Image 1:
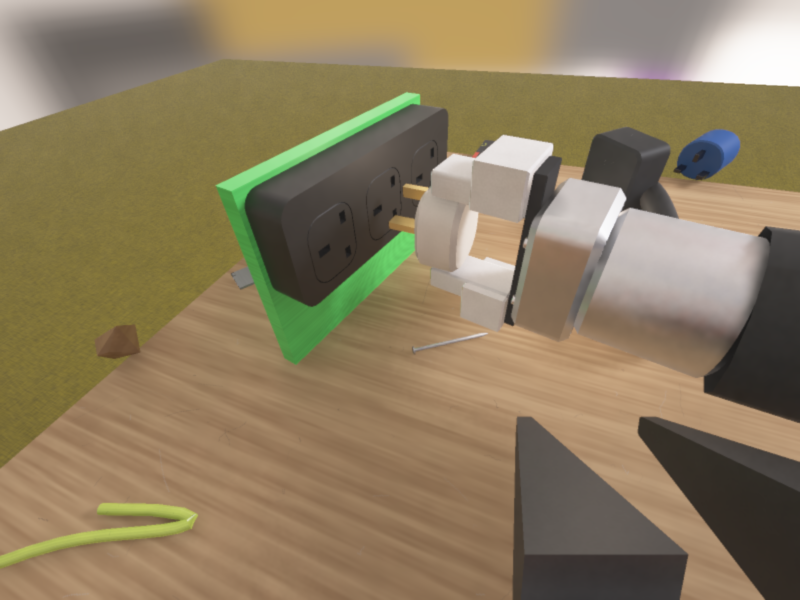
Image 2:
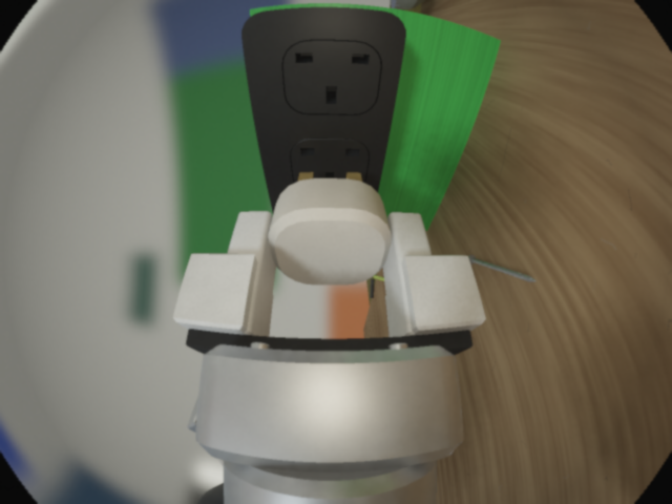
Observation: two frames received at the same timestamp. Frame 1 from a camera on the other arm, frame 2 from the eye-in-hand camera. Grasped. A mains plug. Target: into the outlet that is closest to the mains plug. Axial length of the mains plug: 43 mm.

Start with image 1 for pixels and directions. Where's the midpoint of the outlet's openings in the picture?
(385, 204)
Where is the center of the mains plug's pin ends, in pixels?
(397, 215)
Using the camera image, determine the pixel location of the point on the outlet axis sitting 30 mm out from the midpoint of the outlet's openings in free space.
(428, 217)
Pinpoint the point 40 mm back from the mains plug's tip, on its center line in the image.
(463, 229)
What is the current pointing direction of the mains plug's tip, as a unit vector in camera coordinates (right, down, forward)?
[-0.90, -0.27, 0.34]
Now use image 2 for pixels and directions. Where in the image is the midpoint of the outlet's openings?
(329, 167)
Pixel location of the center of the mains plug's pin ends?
(329, 192)
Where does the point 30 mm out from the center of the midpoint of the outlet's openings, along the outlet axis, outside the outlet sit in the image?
(328, 208)
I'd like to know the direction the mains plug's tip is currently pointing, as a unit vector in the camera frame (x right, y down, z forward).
[-0.02, -0.75, 0.67]
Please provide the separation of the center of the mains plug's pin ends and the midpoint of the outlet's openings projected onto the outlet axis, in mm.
12.9 mm
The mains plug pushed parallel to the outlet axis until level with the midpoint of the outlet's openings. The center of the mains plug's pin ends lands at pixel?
(330, 176)
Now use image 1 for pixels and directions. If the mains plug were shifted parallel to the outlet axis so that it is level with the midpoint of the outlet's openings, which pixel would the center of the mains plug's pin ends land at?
(379, 209)
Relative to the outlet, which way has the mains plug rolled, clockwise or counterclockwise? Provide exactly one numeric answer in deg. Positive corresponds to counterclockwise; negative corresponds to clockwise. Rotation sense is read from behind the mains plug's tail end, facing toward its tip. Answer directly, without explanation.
0
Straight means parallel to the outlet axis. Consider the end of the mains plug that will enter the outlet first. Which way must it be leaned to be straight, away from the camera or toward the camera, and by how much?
Away from the camera, 6°
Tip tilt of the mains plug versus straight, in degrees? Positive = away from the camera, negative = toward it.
-6°
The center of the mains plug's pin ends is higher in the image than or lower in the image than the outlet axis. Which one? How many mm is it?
lower, 3.6 mm
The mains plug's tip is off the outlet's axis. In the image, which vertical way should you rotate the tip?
Up
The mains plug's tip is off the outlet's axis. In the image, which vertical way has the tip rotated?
Down
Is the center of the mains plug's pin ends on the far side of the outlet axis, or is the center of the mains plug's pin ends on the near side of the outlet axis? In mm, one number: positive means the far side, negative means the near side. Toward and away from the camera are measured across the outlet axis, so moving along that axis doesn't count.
-4.6
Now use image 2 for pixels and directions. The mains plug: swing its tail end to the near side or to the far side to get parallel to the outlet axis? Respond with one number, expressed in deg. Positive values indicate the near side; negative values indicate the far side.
-7
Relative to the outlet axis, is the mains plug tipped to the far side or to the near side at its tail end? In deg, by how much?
near side, 7°
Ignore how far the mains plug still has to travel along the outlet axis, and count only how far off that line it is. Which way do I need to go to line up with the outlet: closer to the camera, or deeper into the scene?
Closer to the camera.
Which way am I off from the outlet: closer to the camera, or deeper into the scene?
Deeper into the scene.
